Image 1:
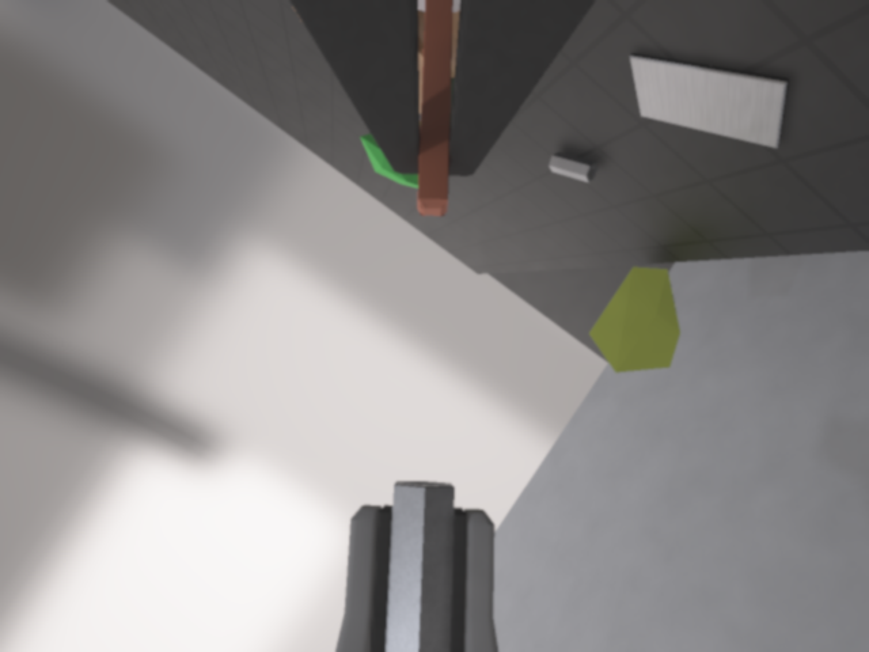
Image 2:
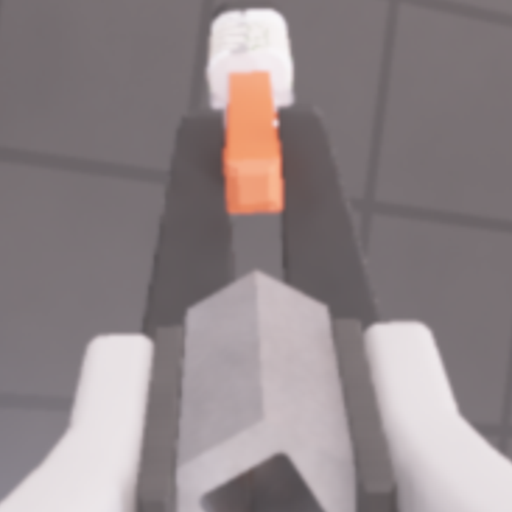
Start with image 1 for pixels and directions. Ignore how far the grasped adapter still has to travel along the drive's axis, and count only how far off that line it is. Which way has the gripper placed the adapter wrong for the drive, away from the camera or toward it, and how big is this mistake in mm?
Away from the camera, 2 mm.

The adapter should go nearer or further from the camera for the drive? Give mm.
Nearer, 2 mm.
